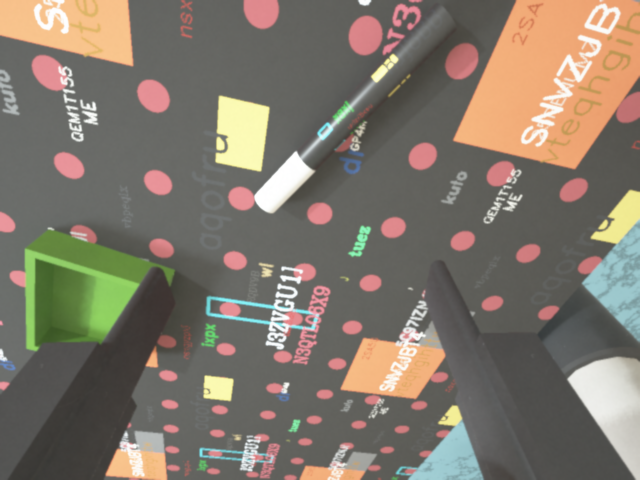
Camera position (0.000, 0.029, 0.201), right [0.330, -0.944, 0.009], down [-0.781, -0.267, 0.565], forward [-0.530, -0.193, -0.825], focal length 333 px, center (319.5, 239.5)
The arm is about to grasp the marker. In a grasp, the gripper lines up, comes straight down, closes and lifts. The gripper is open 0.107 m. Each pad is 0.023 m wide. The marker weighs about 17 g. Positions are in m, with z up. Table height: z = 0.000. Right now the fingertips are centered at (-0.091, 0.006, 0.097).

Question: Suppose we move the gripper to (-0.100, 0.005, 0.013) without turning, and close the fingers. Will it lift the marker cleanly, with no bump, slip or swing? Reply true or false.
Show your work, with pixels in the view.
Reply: Open fingertips: (217, 206) and (384, 203)
Their height above the table: 0.013 m
Way in: clear.
The fingers overlap it by 0.004 m from their tips.
They meet a corner or a slope.
That's too steep for friction to hold.
Answer: false

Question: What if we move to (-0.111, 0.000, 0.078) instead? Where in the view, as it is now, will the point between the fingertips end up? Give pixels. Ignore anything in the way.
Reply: (299, 288)

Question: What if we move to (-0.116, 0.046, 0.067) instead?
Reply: (210, 260)
